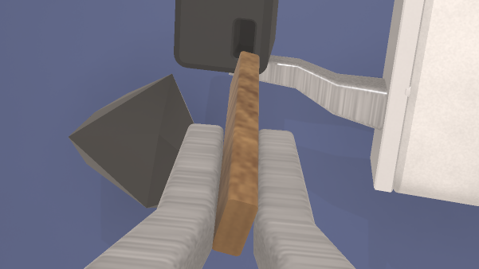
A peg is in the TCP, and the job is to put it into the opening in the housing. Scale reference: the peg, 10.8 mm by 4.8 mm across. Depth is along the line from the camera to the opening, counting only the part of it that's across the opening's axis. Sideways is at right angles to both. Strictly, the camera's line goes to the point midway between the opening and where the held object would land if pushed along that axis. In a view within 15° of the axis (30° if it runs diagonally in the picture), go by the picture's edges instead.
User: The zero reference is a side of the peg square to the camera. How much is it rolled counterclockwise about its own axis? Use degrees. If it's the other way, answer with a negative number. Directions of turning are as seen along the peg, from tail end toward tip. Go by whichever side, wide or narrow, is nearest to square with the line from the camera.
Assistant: -12.7
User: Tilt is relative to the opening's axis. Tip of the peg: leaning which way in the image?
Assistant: Left
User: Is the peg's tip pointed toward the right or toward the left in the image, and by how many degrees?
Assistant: Toward the left, 8.5°
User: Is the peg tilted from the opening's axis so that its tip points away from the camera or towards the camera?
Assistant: towards
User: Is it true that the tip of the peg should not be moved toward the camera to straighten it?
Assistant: Yes
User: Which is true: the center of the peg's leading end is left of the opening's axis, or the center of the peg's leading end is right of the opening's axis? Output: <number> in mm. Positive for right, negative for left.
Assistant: 3.9
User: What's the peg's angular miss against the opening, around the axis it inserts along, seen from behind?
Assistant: 12.7 degrees clockwise
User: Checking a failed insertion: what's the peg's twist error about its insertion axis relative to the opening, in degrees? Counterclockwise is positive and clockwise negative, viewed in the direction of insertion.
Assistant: -12.7°
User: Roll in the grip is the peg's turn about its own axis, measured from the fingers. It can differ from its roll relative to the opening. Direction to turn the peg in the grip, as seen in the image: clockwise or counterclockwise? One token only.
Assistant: counterclockwise
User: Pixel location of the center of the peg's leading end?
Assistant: (244, 71)
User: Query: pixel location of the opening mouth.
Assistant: (243, 40)
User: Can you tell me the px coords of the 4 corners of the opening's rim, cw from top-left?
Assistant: (234, 19), (255, 21), (252, 60), (232, 58)
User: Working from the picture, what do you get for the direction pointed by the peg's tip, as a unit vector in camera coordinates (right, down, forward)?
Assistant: [0.10, -0.40, 0.91]
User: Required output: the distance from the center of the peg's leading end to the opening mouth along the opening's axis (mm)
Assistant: 28.6
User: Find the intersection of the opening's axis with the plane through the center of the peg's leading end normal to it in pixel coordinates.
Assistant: (228, 69)
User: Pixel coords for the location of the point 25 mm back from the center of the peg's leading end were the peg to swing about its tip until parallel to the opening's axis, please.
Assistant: (228, 110)
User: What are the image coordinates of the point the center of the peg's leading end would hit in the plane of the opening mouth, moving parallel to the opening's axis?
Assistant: (257, 41)
